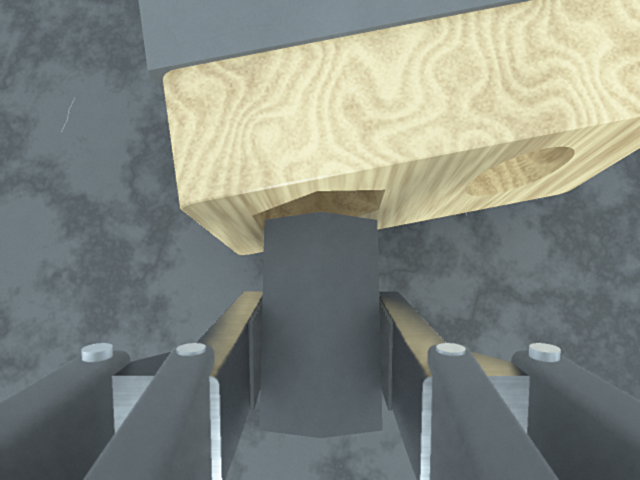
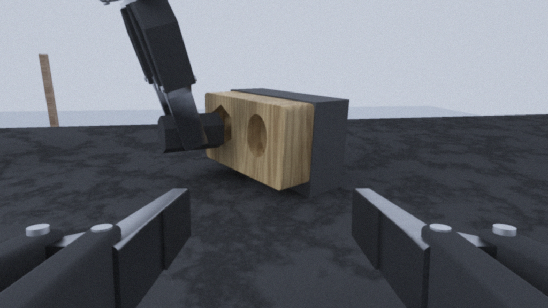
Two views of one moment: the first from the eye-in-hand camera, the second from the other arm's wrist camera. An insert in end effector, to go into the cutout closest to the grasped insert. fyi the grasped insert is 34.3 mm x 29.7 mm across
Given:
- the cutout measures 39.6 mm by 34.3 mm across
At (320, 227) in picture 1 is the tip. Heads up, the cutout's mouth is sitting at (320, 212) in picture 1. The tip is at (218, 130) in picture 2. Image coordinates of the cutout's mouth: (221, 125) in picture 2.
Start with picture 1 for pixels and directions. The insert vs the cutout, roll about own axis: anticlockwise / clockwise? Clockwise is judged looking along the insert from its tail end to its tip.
clockwise
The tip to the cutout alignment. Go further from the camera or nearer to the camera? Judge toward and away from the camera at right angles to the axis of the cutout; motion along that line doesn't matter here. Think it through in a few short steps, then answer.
Picture 1: tip at (320, 227), cutout at (320, 212)
Picture 2: tip at (218, 130), cutout at (221, 125)
Let g be the gap along the axis, d the offset away from picture 1's camera, and s the offset to the right in picture 1
s ≈ -0.6 mm
In picture 1 it looks 4.0 mm out along the axis: 0.97 g + 0.25 d = 4.0
In picture 2 it looks 4.4 mm across the axis (down is positive): 0.98 d + 0.22 s = 4.4
Solving: g = 2.9 mm, d = 4.6 mm
Answer: nearer
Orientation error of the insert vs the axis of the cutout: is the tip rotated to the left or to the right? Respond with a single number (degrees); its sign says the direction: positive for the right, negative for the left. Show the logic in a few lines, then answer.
Tip at (320, 227)
50 mm back along its center line: (320, 414)
If it were straight, that would be at (356, 411)
The difference has a component of 36.0 px to the left
At about 3.84 px/mm, that's 36.0 / 3.84 = 9.4 mm
Its tail end leans asin(9.4 / 50) = 11° that way, so its tip points to the right
Answer: 11
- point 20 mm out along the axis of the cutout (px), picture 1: (334, 284)
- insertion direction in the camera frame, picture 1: [-0.19, -0.96, 0.20]
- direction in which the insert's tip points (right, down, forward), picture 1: [0.00, -0.98, 0.19]
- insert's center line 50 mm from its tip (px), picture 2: (164, 134)
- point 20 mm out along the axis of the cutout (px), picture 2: (202, 127)
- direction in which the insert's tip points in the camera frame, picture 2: [0.87, -0.11, 0.48]
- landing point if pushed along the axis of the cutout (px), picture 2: (221, 129)
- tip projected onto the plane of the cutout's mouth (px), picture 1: (318, 216)
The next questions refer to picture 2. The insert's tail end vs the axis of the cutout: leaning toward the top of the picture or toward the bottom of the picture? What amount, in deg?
up, 3°
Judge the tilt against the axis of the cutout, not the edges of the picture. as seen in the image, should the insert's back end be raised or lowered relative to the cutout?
it should be lowered.
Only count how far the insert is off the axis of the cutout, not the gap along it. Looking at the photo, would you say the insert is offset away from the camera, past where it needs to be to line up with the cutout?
Yes
